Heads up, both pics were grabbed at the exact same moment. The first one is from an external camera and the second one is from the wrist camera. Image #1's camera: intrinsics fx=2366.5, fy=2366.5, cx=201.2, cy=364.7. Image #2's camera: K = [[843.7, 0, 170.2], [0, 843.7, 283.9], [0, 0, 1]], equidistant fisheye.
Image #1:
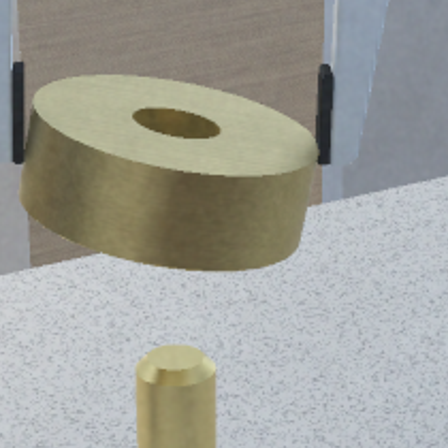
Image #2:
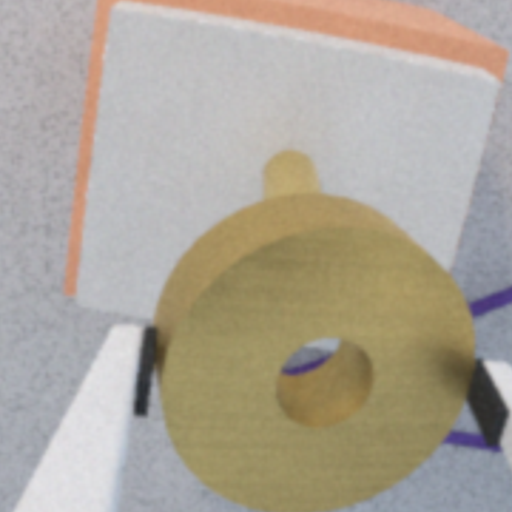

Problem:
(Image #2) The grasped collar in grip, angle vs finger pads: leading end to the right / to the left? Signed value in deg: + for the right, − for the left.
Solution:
-9
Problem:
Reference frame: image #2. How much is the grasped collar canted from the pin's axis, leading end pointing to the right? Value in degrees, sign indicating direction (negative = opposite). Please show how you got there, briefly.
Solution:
Leading end at (298, 334)
10 mm back along its center line: (314, 364)
If it were straight, that would be at (301, 366)
The difference has a component of 13.8 px to the right
At about 6.88 px/mm, that's 13.8 / 6.88 = 2.0 mm
Its rear end leans asin(2.0 / 10) = 12° that way, so its leading end points to the left
So: -12
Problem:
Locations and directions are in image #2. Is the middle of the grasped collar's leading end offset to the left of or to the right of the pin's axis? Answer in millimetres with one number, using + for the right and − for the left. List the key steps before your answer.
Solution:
Leading end at (298, 334), pin at (303, 267)
Gap along the axis ≈ 25.8 mm
Pushed straight on, it lands at (291, 268)
Its miss has a component of 11.6 px to the left
Scale that way ≈ 5.45 px/mm
Offset = 11.6 / 5.45 = 2.1 mm
So: -2.1
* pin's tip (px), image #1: (175, 356)
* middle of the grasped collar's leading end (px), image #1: (159, 216)
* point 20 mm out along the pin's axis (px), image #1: (173, 247)
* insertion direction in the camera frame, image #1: [0.01, 0.89, 0.46]
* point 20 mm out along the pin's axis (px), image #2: (309, 316)
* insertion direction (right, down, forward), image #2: [0.09, -0.42, 0.91]
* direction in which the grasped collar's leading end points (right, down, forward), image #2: [-0.11, -0.38, 0.92]
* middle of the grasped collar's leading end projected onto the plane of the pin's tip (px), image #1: (162, 358)
